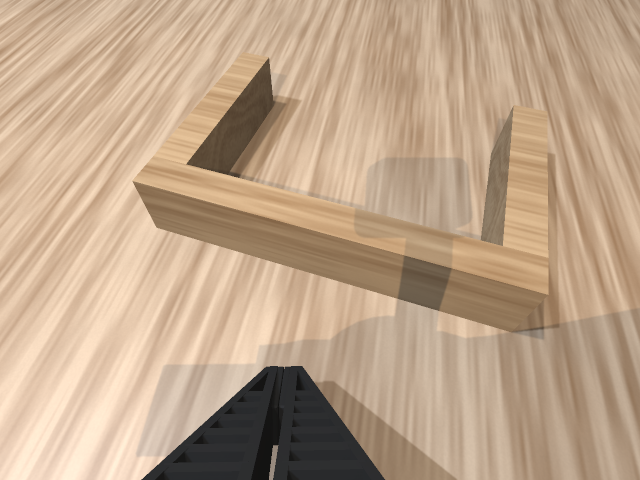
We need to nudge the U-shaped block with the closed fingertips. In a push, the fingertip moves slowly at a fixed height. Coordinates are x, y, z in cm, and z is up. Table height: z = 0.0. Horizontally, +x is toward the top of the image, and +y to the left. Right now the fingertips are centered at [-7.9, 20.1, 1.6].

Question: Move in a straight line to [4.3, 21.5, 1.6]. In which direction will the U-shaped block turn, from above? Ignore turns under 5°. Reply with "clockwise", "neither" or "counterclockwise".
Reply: clockwise
